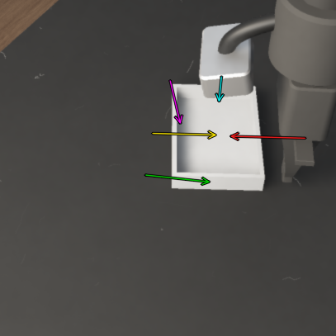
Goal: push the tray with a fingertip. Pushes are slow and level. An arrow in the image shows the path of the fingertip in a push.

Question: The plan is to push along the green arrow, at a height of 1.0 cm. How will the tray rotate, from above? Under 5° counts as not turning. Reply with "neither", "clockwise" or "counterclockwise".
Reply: counterclockwise
